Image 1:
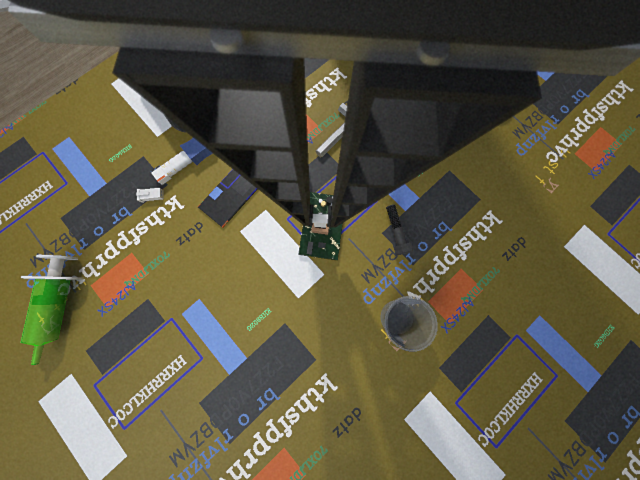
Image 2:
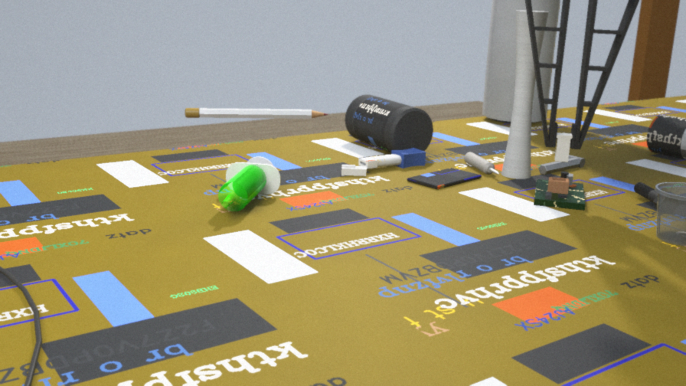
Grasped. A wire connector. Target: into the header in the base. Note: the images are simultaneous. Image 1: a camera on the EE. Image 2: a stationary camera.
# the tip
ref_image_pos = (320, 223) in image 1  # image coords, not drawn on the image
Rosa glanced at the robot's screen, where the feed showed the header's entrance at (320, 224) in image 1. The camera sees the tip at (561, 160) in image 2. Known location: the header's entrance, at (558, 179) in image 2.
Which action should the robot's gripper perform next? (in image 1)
Tilt the wire connector's rear end 3.3 deg toward the top of the picture, pivoting on its tip. Roll it 5.2 deg clockwise, as seen from its rear end. Shift the wire connector 2 mm toward the top of the picture. Then slide it straight in.

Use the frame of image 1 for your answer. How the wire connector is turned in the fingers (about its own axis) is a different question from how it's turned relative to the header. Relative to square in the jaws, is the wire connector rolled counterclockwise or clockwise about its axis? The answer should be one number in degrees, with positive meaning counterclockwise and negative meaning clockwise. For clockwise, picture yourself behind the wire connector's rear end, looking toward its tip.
0.1
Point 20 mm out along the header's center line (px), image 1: (321, 217)
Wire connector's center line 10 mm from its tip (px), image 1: (320, 220)
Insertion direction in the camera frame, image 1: [-0.01, 0.18, 0.98]
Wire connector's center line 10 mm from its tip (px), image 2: (562, 146)
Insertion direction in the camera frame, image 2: [-0.03, 0.96, 0.27]
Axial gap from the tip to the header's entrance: 13 mm
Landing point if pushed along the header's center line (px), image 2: (558, 180)
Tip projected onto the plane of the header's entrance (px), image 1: (320, 227)

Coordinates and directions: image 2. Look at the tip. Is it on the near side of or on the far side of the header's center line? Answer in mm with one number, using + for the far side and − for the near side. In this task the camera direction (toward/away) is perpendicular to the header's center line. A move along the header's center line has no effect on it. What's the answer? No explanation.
-2
